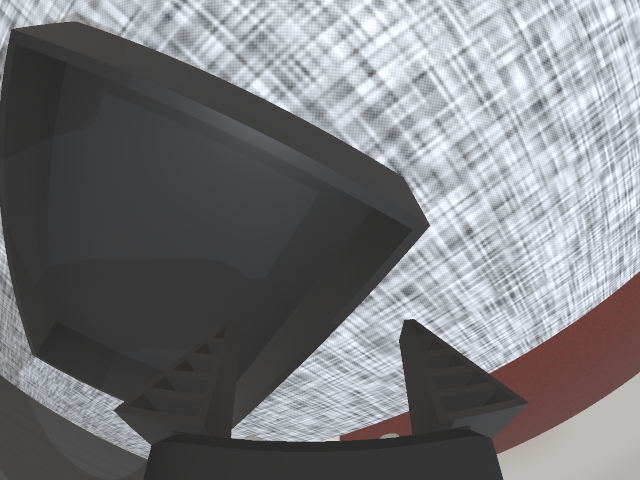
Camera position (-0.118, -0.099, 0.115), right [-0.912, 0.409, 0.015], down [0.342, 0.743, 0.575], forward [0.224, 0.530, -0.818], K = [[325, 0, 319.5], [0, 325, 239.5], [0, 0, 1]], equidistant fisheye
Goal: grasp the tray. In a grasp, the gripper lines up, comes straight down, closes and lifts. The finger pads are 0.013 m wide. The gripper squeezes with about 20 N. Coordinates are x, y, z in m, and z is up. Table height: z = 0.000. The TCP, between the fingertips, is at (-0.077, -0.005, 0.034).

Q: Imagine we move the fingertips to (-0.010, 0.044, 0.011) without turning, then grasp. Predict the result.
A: It's held firmly, and lifts cleanly.
